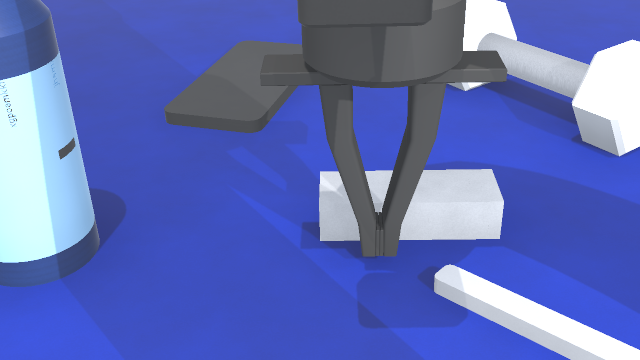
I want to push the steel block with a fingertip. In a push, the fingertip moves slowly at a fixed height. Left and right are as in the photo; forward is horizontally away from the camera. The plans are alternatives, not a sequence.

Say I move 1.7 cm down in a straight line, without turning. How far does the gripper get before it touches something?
About 1.1 cm

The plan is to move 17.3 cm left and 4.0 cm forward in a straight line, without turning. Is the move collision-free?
No.

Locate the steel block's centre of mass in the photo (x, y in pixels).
[407, 204]

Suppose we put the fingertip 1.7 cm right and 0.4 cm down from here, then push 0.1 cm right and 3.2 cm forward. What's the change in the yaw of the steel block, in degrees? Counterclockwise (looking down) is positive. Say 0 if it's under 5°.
0

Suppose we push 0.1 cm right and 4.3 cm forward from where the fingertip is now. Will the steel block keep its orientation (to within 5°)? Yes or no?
No
